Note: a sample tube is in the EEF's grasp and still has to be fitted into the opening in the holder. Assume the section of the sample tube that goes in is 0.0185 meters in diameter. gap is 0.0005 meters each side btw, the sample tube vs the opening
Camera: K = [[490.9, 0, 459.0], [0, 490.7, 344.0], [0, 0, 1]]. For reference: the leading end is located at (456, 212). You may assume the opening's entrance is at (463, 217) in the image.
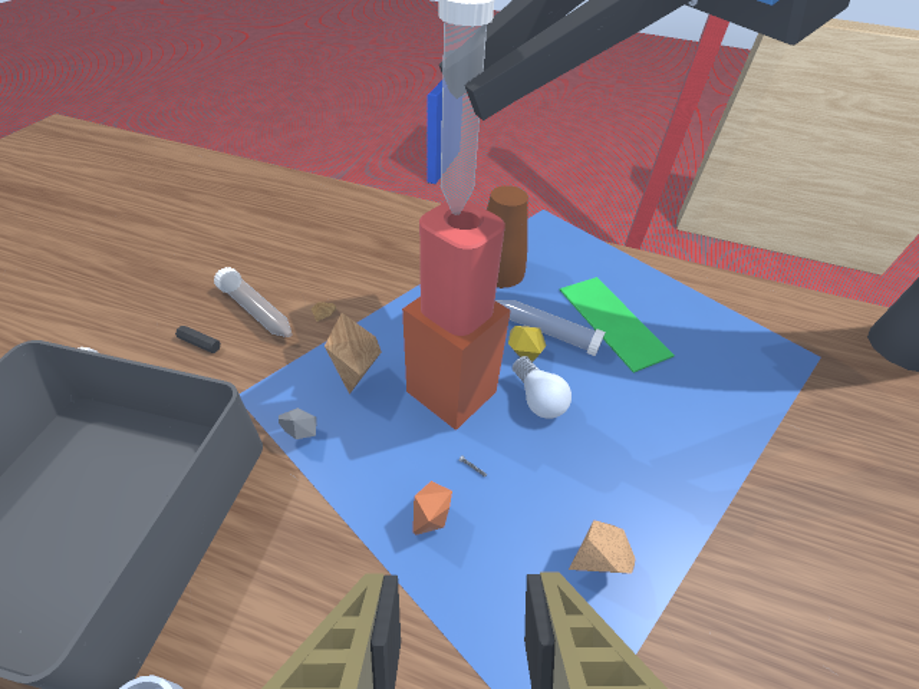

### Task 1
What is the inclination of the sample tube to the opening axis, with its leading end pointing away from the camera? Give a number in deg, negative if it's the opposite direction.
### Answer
0

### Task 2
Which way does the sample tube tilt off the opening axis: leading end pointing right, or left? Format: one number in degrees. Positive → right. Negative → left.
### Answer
0

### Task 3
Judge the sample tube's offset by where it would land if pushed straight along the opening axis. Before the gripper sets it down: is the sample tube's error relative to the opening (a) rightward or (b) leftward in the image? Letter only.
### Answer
b

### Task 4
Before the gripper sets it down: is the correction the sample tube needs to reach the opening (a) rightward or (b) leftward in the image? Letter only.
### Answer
a
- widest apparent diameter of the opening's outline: 34 px
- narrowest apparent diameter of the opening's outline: 19 px
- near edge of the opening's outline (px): (463, 227)
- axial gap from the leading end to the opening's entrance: 3 mm
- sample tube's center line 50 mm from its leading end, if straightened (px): (460, 125)
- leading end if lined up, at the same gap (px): (464, 213)
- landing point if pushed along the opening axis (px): (455, 216)
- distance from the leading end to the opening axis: 5 mm
